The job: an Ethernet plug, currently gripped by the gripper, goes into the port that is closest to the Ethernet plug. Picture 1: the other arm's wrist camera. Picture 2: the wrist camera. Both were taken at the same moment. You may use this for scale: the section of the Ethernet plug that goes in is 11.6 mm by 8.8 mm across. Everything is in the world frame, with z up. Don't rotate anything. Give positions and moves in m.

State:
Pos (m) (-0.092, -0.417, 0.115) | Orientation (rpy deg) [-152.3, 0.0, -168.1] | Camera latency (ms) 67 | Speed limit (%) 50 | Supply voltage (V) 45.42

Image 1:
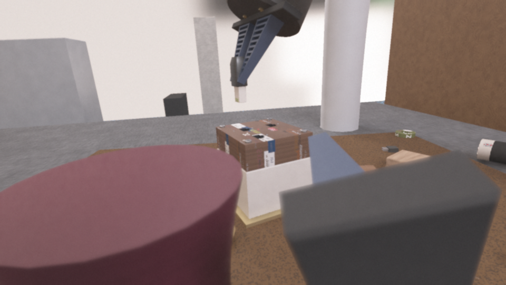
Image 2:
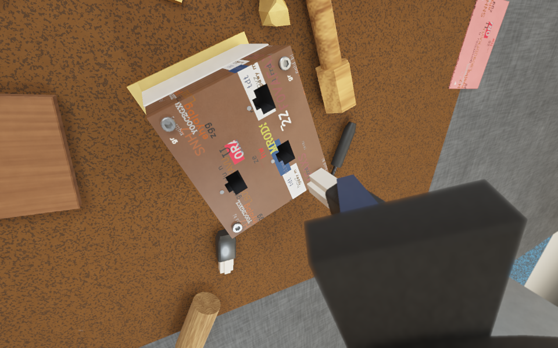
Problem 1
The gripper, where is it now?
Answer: (-0.092, -0.417, 0.115)
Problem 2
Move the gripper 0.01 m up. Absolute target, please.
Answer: (-0.092, -0.417, 0.125)
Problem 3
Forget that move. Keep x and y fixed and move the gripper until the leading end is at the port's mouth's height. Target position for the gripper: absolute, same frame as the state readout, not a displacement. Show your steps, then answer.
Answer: Now at (-0.092, -0.417, 0.115)
Move by (0.000, 0.000, -0.026)
x: -0.092 + 0.000 = -0.092
y: -0.417 + 0.000 = -0.417
z: 0.115 - 0.026 = 0.089
Answer: (-0.092, -0.417, 0.089)
